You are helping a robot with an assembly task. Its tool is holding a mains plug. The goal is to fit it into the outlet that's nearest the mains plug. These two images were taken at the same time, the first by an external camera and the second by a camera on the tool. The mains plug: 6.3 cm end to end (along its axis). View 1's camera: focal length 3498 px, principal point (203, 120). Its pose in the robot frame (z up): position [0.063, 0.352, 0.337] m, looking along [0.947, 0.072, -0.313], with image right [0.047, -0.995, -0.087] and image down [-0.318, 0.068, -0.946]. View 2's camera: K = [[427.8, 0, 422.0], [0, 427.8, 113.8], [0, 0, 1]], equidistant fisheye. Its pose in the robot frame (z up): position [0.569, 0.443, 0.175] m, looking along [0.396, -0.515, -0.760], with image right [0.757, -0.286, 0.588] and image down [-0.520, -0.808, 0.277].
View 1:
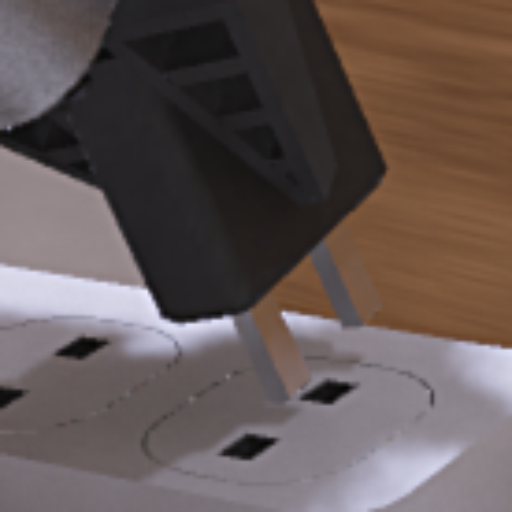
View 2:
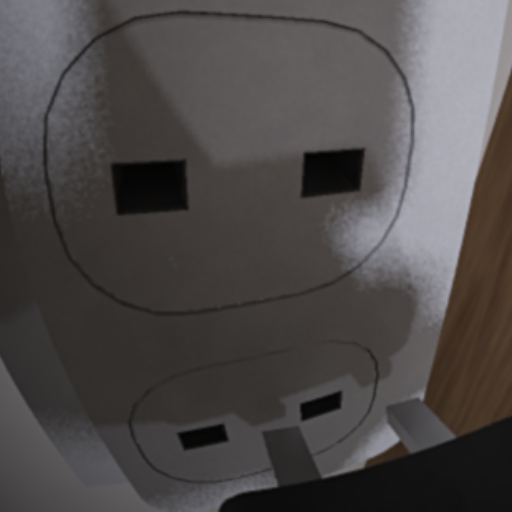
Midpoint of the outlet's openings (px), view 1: (289, 419)
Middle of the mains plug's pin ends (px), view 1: (328, 355)
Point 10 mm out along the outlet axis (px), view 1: (283, 356)
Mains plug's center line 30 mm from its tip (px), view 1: (249, 182)
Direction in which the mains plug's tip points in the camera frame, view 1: [0.40, 0.88, 0.27]
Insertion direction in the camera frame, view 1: [0.09, 0.95, 0.31]
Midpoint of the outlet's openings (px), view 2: (264, 423)
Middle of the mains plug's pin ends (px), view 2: (343, 423)
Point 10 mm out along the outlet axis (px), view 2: (288, 468)
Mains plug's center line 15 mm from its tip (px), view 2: (378, 479)
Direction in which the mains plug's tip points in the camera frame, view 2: [-0.47, 0.00, 0.88]
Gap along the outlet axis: 5 mm
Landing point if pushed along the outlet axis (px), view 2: (329, 402)
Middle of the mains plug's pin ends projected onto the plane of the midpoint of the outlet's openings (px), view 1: (331, 387)

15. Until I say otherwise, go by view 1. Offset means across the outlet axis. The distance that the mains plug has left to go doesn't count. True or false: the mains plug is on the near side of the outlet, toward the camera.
False

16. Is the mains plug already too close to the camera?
No

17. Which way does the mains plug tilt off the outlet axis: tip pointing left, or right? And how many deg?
Right, 18.6°

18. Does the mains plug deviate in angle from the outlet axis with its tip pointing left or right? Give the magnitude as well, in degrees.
Right, 18.6°

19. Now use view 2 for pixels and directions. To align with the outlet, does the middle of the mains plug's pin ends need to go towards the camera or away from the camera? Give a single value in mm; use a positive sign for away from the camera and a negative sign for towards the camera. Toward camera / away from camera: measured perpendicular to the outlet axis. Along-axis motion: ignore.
-3

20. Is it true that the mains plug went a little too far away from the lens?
Yes
